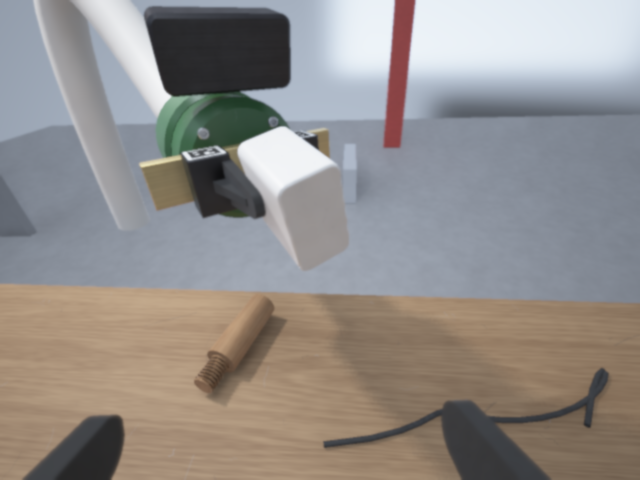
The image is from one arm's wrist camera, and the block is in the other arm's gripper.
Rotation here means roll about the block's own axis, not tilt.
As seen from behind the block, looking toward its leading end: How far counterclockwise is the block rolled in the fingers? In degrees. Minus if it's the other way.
-12
